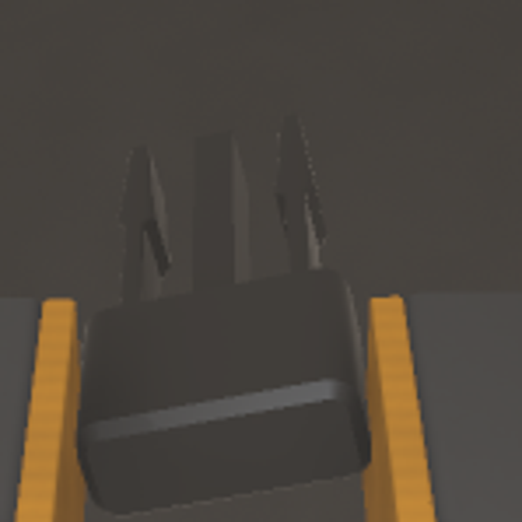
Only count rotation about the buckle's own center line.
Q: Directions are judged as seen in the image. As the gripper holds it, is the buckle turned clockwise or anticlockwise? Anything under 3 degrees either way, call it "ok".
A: anticlockwise
